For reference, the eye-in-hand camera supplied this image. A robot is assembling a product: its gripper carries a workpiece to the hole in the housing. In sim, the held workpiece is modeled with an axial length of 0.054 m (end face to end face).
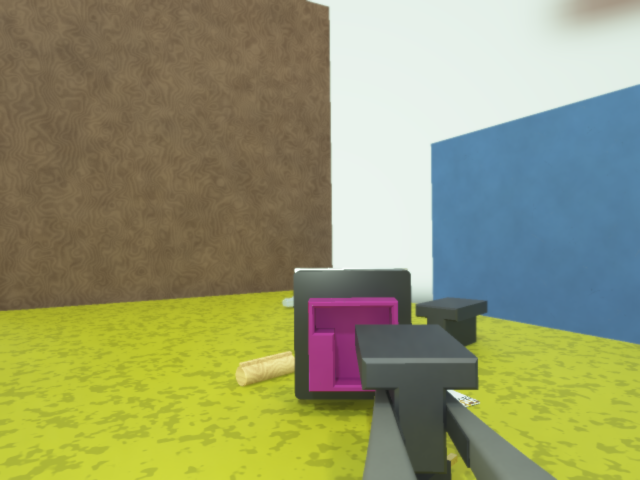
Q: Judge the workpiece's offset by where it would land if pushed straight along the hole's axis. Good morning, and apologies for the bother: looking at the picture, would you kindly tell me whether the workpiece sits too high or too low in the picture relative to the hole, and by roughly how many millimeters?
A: Too low, by 1.7 mm
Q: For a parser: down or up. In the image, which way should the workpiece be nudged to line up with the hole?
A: up
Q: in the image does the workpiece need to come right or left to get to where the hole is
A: left
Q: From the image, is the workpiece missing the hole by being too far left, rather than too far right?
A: No
